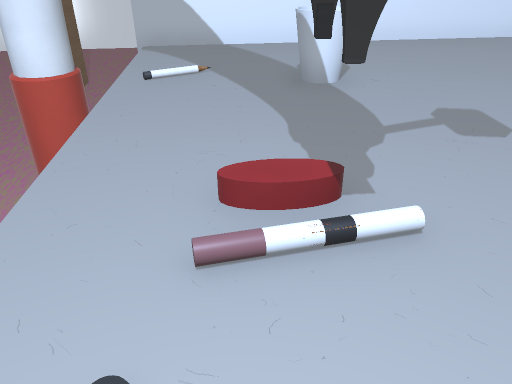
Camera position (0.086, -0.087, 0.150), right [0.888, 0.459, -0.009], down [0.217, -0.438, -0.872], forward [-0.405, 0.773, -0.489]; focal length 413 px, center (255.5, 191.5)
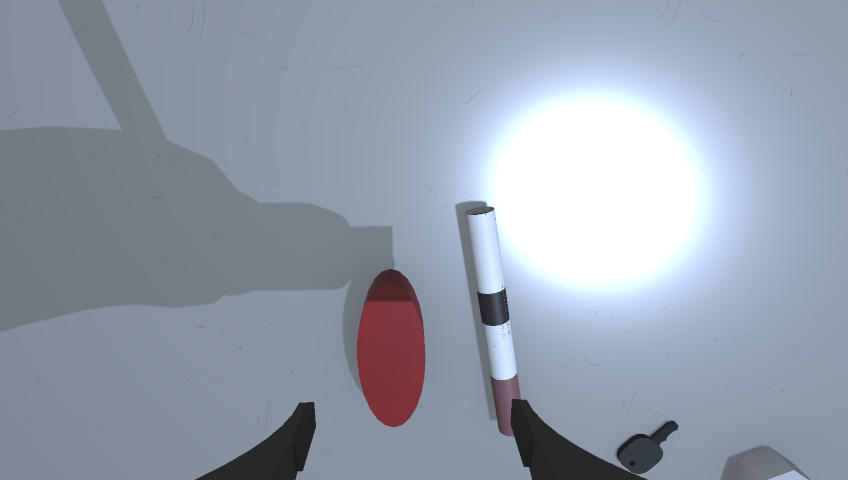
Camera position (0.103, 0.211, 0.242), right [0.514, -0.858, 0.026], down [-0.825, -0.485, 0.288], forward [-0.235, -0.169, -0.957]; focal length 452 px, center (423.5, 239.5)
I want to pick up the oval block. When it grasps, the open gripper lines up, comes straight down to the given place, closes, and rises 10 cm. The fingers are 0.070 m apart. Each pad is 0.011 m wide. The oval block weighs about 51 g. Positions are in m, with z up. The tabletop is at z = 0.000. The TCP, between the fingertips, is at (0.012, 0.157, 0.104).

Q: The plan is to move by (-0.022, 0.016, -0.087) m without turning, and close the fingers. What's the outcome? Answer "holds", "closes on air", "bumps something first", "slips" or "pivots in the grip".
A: holds

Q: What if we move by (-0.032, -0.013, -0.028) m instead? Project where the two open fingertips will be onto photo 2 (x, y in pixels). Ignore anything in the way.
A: (322, 437) and (481, 434)

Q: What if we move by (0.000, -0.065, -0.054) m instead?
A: (454, 396) and (594, 394)
